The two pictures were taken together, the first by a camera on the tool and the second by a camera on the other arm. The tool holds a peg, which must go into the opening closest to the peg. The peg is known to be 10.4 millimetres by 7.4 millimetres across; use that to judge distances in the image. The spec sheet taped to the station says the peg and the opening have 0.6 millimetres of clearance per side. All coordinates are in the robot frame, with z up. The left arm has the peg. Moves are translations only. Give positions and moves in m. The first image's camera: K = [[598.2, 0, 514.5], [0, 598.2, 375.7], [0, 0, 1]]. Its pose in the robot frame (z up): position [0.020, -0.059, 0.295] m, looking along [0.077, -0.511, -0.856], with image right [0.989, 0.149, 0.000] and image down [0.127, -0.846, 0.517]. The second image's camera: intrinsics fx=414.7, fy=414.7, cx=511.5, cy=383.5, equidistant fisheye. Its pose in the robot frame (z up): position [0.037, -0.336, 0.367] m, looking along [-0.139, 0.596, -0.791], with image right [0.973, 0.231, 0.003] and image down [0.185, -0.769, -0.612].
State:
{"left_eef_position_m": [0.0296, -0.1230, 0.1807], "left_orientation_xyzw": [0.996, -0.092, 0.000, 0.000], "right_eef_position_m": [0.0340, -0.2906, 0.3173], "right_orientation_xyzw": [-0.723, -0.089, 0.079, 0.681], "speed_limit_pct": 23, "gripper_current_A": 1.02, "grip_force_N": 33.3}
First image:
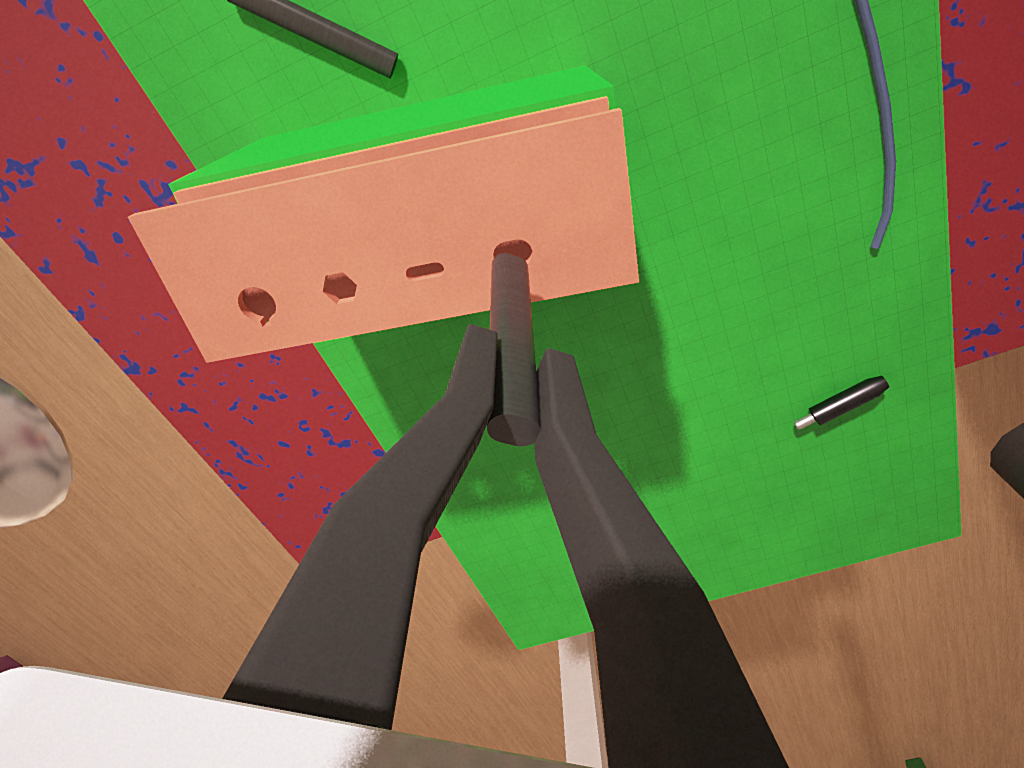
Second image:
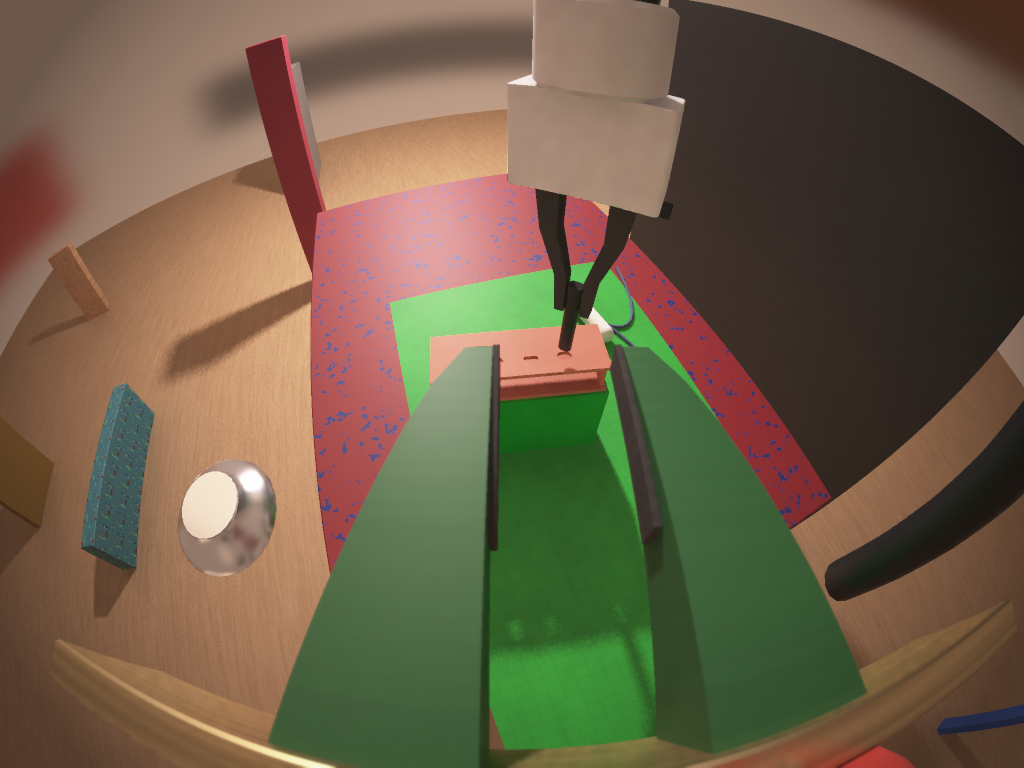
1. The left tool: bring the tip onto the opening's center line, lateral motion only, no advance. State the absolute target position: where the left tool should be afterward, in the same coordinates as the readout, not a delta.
[0.0304, -0.1228, 0.1807]
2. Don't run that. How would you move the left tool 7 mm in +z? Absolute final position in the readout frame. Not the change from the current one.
[0.0296, -0.1230, 0.1877]
